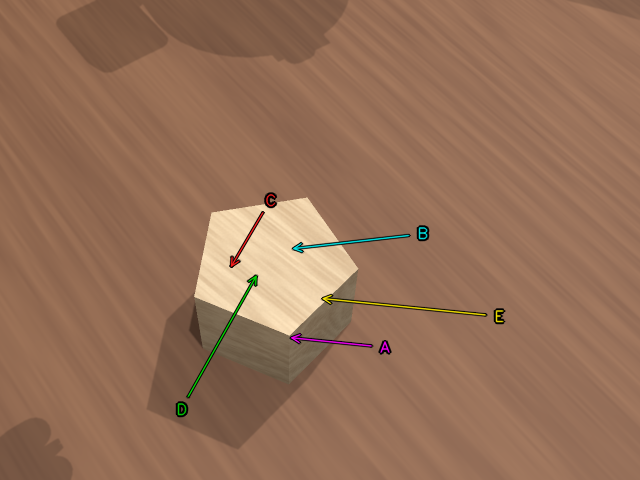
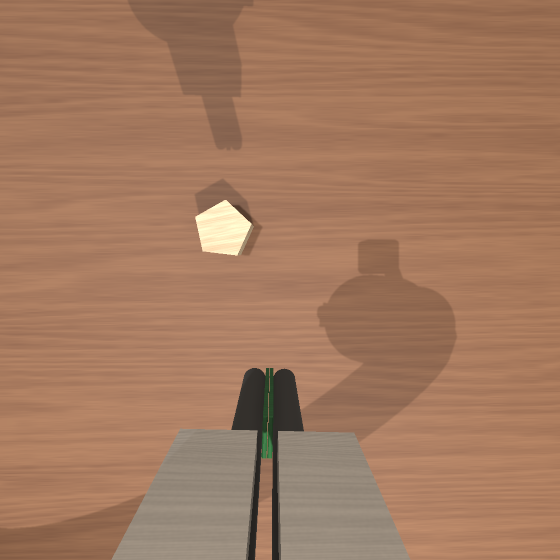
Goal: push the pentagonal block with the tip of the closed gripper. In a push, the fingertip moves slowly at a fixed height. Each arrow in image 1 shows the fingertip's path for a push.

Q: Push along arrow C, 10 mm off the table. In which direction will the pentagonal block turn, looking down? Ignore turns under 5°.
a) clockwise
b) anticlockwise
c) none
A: b
